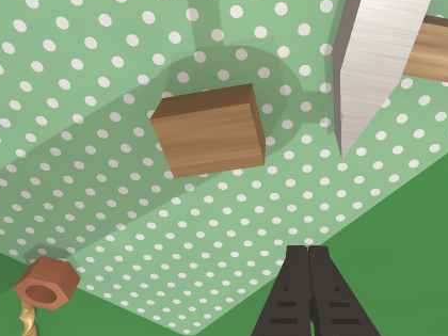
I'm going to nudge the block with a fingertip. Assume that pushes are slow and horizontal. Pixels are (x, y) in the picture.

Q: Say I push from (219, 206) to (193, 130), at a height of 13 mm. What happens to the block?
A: It slides, and turns clockwise by about 25° (seen from above).
